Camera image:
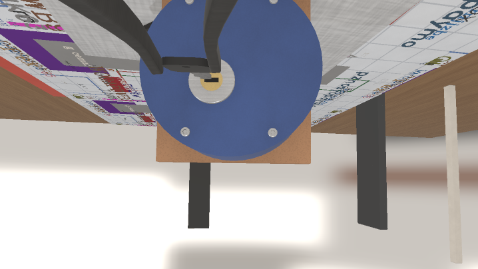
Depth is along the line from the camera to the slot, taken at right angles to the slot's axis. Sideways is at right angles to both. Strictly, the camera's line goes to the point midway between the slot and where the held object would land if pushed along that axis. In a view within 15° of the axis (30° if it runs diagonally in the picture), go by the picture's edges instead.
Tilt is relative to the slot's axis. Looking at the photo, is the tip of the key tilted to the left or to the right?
To the right.

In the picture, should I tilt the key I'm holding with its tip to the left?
Yes

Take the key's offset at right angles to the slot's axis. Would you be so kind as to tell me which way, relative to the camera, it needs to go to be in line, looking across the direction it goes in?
Toward the camera

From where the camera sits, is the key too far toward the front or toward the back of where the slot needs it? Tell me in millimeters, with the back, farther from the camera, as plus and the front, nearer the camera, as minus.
+2.8 mm

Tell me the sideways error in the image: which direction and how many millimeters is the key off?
Left, 3.0 mm

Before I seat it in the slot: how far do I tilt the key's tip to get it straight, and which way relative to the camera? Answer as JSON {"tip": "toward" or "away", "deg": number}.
{"tip": "toward", "deg": 13}

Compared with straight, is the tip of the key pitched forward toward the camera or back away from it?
The tip is pitched back away from the camera.
